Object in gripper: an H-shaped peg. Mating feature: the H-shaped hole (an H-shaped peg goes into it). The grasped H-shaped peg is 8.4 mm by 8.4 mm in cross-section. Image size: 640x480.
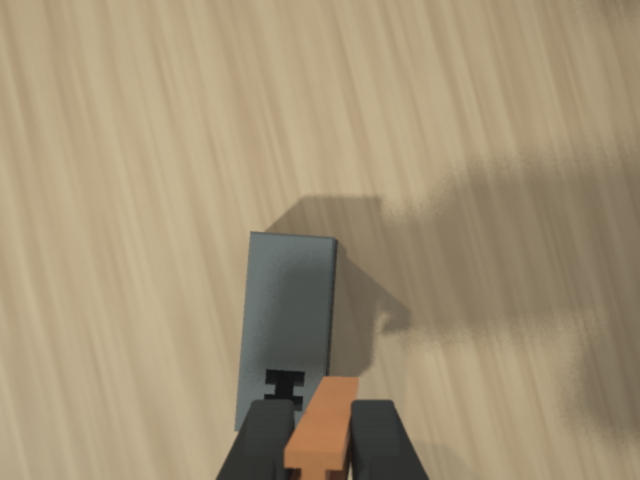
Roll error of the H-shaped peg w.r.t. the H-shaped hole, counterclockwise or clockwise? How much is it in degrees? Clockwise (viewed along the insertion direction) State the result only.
counterclockwise, 4°
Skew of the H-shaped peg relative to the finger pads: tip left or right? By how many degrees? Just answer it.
right, 7°
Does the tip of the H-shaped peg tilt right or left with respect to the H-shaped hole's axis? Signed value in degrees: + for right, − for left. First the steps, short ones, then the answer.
Tip at [341, 394]
30 mm back along its center line: [326, 439]
If it were straight, that would be at [352, 434]
The difference has a component of 26.0 px left
At about 5.64 px/mm, that's 26.0 / 5.64 = 4.6 mm
Its rear end leans asin(4.6 / 30) = 9° that way, so its tip points right
So: +9
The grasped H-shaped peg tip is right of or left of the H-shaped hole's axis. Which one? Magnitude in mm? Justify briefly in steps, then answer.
Tip at [341, 394], H-shaped hole at [284, 390]
Gap along the axis ≈ 2.5 mm
Pushed straight in, it lands at [340, 392]
Its miss has a component of 56.5 px right
Scale that way ≈ 4.12 px/mm
Offset = 56.5 / 4.12 = 13.7 mm
So: right, 13.7 mm
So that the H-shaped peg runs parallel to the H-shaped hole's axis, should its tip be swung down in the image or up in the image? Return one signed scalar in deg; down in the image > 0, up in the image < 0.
+2
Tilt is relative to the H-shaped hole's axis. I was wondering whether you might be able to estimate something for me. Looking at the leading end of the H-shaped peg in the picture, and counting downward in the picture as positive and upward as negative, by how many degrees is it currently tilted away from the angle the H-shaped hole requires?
-2°
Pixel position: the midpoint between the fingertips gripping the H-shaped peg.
[322, 422]
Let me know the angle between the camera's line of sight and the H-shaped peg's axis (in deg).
16°
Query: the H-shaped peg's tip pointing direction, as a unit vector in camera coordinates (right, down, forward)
[0.13, 0.05, 0.99]
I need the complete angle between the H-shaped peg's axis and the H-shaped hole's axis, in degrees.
9°
